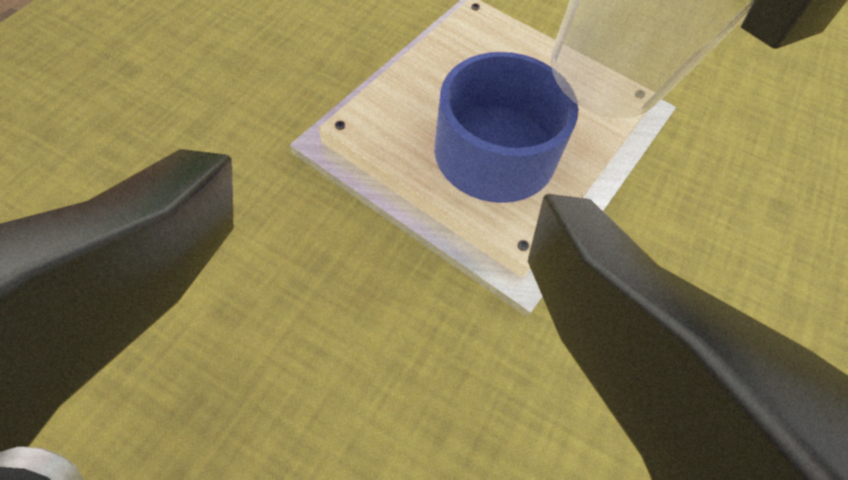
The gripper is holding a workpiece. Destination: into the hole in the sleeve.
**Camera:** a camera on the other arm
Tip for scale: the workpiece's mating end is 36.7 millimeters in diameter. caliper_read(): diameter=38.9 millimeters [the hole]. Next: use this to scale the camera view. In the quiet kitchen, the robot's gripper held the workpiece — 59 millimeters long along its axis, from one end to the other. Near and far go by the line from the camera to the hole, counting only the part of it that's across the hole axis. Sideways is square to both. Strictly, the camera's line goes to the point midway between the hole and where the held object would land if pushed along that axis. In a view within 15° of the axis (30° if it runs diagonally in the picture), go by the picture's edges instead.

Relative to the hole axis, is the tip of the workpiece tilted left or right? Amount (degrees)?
Left, 5 degrees
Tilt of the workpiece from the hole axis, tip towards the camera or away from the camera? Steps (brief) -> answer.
Tip at (608, 68)
20 mm back along its center line: (639, 19)
If it were straight, that would be at (634, 12)
The difference has a component of 5.1 px towards the camera
At about 2.28 px/mm, that's 5.1 / 2.28 = 2.2 mm
Its back end leans asin(2.2 / 20) = 6° that way, so its tip points away from the camera
=> Away
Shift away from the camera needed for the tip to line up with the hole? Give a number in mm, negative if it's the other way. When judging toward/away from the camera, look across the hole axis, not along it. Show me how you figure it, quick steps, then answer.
Tip at (608, 68), hole at (509, 99)
Gap along the axis ≈ 8.7 mm
Pushed straight in, it lands at (598, 89)
Its miss has a component of 37.0 px away from the camera
Scale that way ≈ 2.24 px/mm
Offset = 37.0 / 2.24 = 16.5 mm
=> -16.5
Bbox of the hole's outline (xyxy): [448, 56, 570, 147]
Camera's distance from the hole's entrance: 17.3 cm
